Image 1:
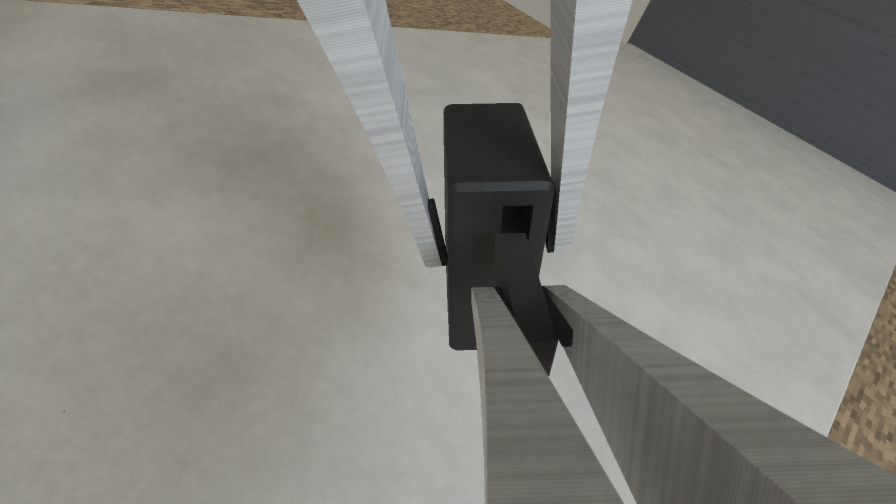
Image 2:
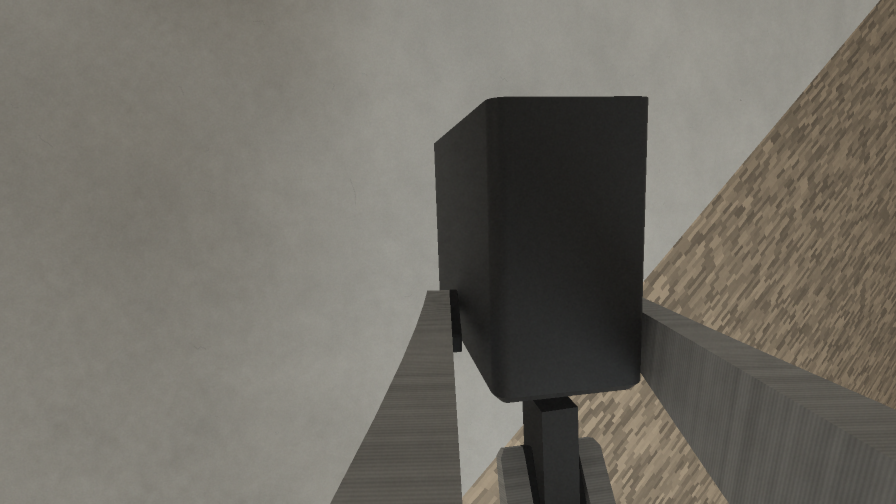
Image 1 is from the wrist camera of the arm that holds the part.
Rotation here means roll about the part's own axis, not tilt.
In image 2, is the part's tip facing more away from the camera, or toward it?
toward
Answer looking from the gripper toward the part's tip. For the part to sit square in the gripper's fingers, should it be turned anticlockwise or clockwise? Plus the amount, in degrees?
0 degrees
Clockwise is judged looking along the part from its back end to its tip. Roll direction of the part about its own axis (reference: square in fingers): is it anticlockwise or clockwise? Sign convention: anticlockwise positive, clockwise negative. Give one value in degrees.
0
